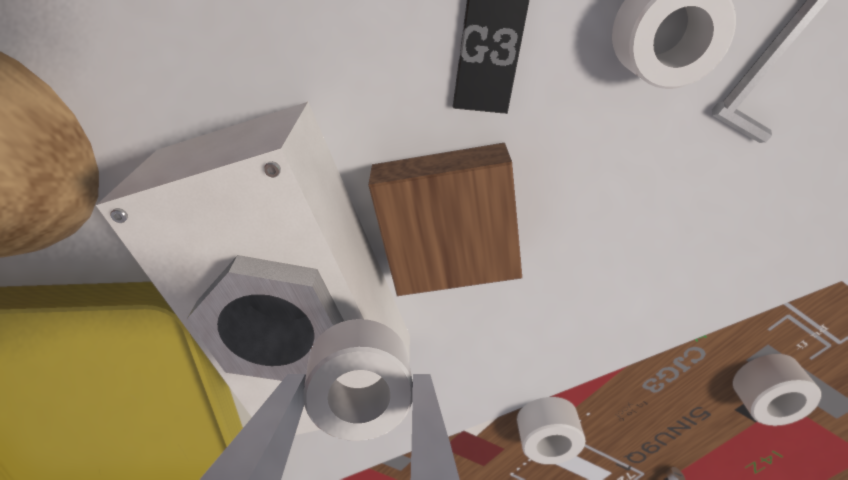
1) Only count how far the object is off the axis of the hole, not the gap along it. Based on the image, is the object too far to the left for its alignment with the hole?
No
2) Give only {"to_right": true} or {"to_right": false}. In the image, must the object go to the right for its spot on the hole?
{"to_right": false}
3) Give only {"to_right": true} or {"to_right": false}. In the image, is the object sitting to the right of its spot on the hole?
{"to_right": true}
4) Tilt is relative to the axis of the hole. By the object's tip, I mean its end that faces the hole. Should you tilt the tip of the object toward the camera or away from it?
toward
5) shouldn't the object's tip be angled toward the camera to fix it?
yes
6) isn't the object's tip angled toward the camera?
no
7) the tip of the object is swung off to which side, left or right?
left
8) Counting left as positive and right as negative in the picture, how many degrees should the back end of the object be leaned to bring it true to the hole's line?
3°
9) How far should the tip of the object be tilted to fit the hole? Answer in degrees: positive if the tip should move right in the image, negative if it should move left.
+3°
